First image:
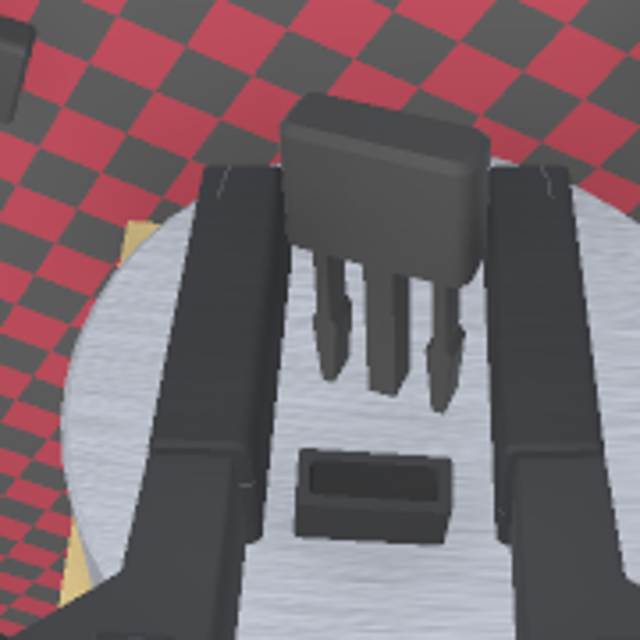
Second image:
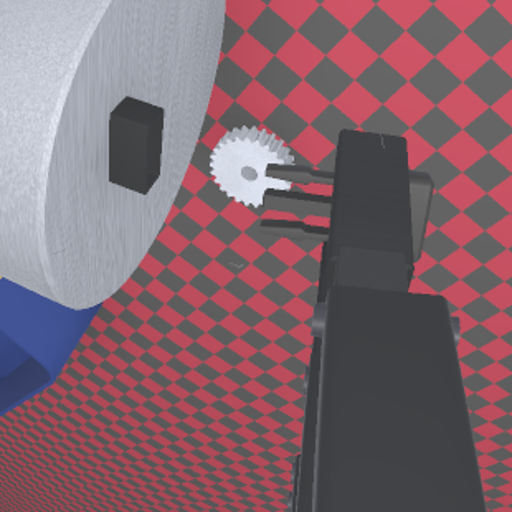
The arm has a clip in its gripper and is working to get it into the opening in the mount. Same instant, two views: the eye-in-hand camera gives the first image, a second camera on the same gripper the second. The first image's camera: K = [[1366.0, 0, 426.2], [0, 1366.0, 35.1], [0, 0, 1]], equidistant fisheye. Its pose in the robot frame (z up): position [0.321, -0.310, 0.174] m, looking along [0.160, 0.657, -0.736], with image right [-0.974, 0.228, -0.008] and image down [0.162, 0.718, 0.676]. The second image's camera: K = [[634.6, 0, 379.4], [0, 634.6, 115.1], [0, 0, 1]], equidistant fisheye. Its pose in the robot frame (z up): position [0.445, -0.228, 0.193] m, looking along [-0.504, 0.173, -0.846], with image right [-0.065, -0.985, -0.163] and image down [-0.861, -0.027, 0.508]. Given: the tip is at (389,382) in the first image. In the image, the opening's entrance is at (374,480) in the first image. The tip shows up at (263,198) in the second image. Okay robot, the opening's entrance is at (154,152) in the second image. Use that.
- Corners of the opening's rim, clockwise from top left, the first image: (310,459), (439,467), (439,502), (308,493)
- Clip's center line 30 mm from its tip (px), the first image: (384,188)
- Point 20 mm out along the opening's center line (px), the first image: (385,405)
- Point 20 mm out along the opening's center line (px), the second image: (229,179)
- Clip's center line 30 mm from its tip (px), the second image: (391,214)
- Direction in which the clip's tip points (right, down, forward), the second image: [-0.99, -0.13, -0.09]
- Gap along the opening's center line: 29 mm
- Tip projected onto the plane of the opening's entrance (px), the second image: (149,158)
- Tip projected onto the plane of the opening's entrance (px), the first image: (373,496)
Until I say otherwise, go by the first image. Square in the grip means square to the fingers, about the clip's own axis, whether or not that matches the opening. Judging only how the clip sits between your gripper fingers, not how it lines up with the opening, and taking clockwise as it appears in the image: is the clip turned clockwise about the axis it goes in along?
Yes
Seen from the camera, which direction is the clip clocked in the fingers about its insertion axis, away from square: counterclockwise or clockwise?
clockwise
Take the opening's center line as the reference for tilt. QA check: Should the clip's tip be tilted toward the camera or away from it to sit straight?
The tip should be tilted 9.0° away from the camera.
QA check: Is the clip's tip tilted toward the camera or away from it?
The tip is tilted 9.0° toward the camera.
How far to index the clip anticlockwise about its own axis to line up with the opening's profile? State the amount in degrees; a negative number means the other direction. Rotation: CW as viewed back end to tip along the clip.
20.5
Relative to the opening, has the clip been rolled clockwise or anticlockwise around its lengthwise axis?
Clockwise
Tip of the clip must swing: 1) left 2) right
1
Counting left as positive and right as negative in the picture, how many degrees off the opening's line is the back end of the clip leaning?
6.6°
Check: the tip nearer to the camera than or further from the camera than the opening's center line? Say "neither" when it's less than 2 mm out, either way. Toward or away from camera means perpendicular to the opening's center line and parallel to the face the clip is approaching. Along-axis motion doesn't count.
Nearer
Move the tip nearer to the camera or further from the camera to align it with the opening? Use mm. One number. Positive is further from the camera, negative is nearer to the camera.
3
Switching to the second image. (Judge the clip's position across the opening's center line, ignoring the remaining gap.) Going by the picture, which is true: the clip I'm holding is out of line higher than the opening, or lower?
lower
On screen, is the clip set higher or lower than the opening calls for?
lower
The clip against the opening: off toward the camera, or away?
toward the camera
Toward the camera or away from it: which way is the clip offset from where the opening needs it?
Toward
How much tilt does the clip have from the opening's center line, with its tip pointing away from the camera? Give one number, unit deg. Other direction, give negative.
-3.3
